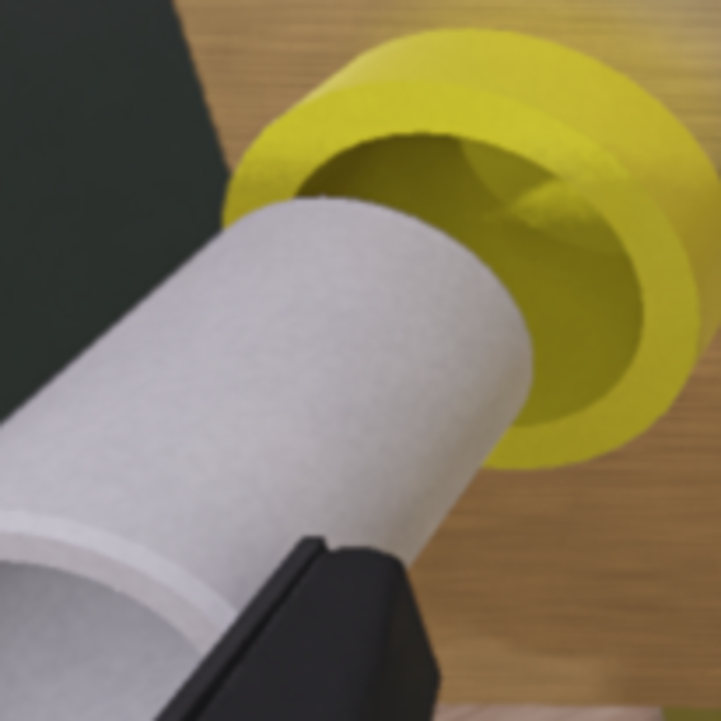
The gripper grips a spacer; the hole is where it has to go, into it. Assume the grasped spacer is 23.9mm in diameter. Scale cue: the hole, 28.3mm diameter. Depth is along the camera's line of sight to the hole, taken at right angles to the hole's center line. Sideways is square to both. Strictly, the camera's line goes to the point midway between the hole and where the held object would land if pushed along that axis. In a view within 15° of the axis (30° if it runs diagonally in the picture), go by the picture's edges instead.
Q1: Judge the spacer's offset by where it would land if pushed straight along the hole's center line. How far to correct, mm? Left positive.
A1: -3 mm
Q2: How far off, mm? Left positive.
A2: 3 mm
